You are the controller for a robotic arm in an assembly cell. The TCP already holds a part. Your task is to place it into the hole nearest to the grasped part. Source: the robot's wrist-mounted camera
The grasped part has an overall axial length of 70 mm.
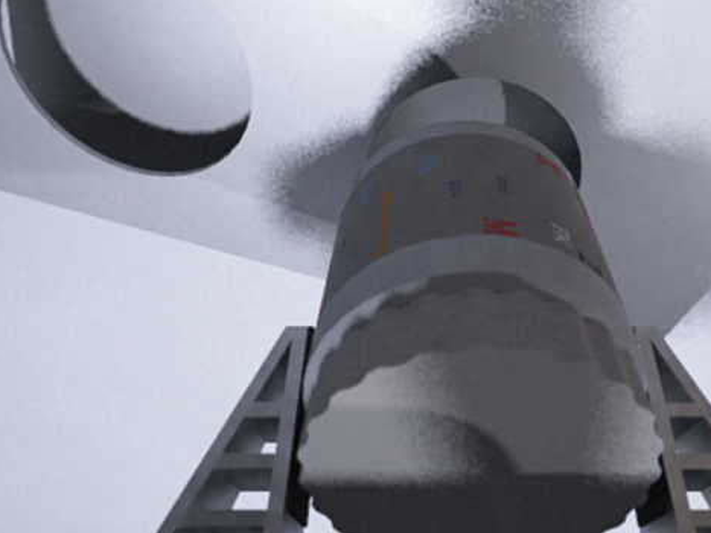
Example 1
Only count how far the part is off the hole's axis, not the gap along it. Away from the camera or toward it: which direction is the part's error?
Toward the camera.
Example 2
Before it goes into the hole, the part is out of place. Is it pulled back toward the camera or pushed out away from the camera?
Pulled back
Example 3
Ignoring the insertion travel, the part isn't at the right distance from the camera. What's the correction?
Move it farther from the camera.
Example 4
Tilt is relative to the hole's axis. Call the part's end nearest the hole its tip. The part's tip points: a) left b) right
a
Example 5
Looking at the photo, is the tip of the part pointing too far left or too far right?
It's pointing too far left.
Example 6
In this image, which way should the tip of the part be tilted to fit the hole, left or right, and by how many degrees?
Right, 2.0 degrees
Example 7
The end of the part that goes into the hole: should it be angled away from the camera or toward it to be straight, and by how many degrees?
Toward the camera, 4.6°
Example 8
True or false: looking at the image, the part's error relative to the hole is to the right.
False
